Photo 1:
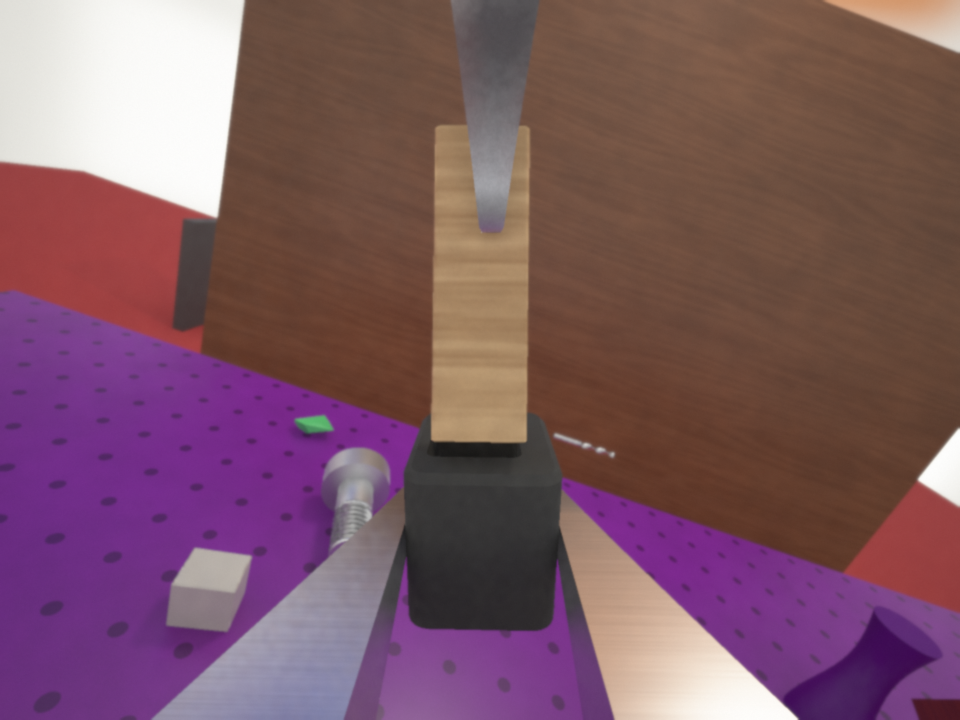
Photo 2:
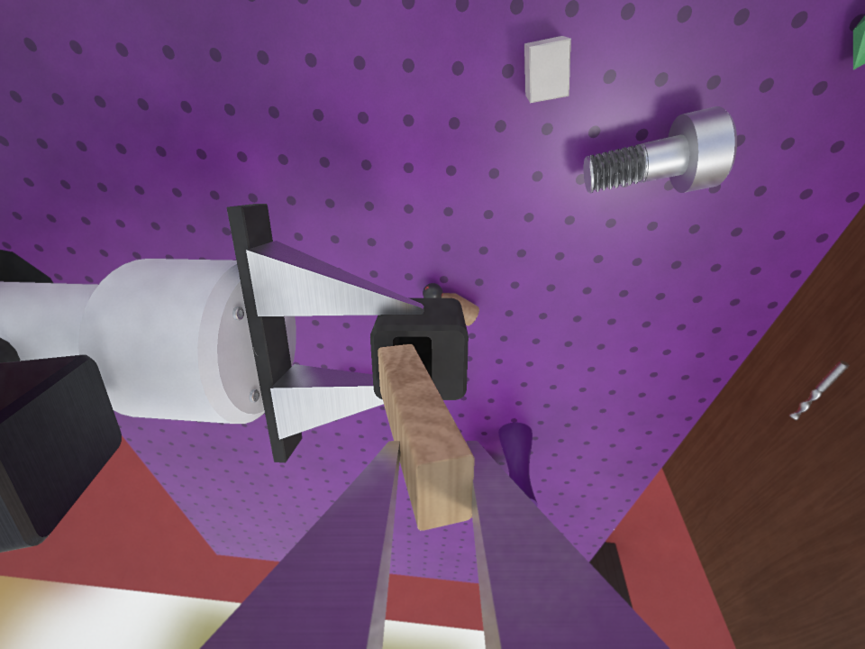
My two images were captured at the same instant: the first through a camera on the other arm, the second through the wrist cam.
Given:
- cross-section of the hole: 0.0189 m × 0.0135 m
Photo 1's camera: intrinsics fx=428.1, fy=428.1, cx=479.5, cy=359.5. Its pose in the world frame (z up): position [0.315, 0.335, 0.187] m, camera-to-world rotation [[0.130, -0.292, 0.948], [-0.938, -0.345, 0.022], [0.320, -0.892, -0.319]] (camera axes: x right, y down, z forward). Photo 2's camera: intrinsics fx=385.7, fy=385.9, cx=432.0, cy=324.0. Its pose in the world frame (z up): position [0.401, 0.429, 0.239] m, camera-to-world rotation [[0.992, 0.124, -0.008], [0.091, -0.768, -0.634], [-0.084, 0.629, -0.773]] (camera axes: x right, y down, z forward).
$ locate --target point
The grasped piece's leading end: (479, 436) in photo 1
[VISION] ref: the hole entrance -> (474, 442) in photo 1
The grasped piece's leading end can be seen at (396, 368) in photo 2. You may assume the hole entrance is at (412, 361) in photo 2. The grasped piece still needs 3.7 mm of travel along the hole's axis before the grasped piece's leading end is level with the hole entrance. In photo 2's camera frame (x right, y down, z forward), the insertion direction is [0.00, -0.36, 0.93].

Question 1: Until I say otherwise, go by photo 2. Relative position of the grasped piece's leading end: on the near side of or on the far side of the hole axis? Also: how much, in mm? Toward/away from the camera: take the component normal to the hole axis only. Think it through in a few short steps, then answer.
Photo 2: tip at (396, 368), hole at (412, 361)
Photo 1: tip at (479, 436), hole at (474, 442)
Let g be the gap along the axis, d the offset away from photo 2's camera, and s the offset to the right in photo 2
s ≈ -5.1 mm
In photo 2 it looks 3.1 mm out along the axis: 0.45 g + 0.89 d + 0.04 s = 3.1
In photo 1 it looks 1.1 mm out along the axis: 0.91 g - 0.08 d + 0.42 s = 1.1
Solving: g = 3.7 mm, d = 1.8 mm
Answer: 1.8 mm to the far side

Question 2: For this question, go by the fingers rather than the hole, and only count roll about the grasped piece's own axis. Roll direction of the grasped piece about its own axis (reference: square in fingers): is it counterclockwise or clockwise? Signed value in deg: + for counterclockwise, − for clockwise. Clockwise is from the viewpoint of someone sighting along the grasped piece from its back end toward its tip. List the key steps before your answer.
Across its tip, its midline runs from (379, 371) to (414, 366)
Square in the fingers, that would run from (379, 371) to (414, 366)
So it's rolled about 0°
Answer: 0

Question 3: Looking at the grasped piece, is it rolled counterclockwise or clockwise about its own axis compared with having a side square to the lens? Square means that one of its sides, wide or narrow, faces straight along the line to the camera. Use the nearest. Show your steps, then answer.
Across its tip, its midline runs from (379, 371) to (414, 366)
Square to the camera, that would run from (380, 375) to (413, 362)
So it's rolled about 17° clockwise
Answer: clockwise

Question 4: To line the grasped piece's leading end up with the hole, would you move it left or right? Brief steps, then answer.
Tip at (396, 368), hole at (412, 361)
Gap along the axis ≈ 3.7 mm
Pushed straight in, it lands at (397, 364)
Its miss has a component of 14.5 px left
Scale that way ≈ 2.84 px/mm
Offset = 14.5 / 2.84 = 5.1 mm
Answer: right

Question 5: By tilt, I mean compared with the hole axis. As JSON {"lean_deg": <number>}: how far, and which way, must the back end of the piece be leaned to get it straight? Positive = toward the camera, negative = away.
{"lean_deg": -2}

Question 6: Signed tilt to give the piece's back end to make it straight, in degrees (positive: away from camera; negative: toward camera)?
+2°

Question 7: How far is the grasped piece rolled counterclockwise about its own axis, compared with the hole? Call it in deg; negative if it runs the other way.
0

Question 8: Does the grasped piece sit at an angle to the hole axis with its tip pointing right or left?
left

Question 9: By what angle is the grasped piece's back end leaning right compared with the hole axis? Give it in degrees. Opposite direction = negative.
15
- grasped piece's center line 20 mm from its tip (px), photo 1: (480, 335)
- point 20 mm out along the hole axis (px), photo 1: (475, 349)
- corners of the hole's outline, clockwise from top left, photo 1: (433, 428), (517, 430), (522, 457), (425, 456)
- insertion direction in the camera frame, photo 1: [-0.01, 0.97, 0.25]
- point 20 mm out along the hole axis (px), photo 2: (409, 390)
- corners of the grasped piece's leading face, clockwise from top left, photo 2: (377, 347), (413, 343), (414, 388), (380, 393)
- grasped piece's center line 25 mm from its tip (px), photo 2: (412, 408)
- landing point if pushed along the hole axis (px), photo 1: (478, 453)

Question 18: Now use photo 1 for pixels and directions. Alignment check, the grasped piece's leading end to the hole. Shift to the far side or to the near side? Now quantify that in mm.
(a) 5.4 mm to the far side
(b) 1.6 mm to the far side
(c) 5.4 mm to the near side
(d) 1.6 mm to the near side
a
